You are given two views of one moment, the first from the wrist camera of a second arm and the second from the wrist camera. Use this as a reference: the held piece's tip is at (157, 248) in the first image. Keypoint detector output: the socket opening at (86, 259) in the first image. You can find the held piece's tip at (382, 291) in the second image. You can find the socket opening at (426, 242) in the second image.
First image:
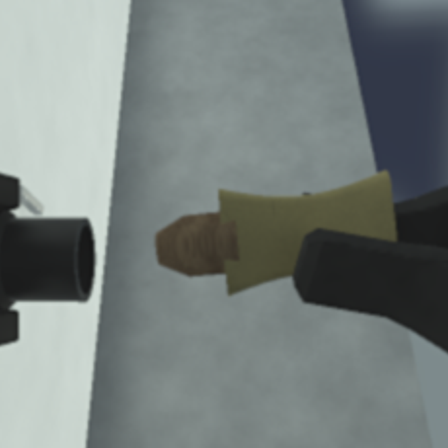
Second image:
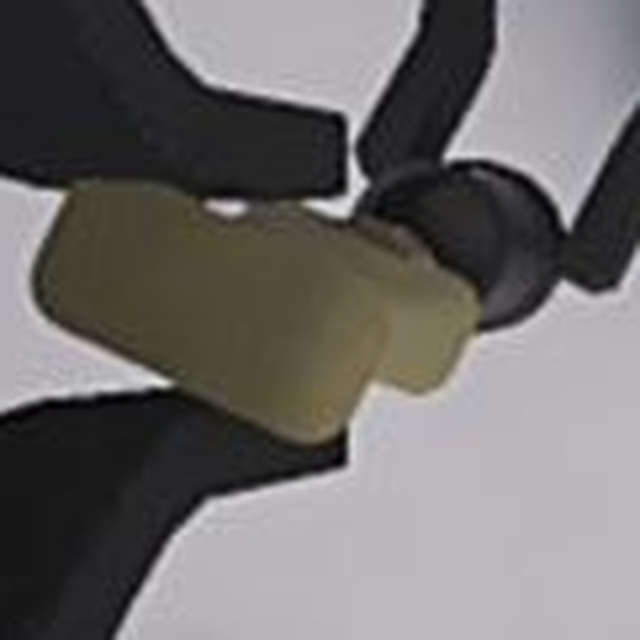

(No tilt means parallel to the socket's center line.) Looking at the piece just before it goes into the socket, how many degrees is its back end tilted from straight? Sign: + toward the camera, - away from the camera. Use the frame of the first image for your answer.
+2°
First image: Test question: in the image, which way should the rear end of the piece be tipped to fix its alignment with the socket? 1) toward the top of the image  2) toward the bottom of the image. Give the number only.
2
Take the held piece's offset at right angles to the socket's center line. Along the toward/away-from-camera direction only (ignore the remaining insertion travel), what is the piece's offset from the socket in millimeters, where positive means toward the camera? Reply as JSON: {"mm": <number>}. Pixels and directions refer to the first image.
{"mm": -5}
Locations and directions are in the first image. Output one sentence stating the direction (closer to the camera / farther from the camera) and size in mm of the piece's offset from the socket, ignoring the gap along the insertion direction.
The piece is 5 mm farther from the camera.
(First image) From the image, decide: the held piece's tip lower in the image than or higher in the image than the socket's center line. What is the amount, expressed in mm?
higher, 2 mm
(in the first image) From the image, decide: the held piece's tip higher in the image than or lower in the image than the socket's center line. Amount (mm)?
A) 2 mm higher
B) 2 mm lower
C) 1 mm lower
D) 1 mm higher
A
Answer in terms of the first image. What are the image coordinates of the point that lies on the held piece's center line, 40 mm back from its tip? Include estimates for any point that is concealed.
(351, 230)
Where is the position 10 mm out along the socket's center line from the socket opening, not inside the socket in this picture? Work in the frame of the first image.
(134, 259)
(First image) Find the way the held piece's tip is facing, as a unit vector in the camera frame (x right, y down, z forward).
[-0.99, 0.09, 0.12]
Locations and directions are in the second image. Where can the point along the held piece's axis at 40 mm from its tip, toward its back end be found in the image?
(247, 301)
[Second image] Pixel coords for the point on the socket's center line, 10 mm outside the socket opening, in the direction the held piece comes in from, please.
(396, 239)
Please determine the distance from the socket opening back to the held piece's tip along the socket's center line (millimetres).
14 mm
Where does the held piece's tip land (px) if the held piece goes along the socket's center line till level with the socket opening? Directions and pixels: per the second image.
(427, 290)
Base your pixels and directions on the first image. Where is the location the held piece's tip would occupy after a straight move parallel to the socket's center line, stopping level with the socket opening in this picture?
(91, 248)
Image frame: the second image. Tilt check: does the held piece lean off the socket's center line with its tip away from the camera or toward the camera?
away
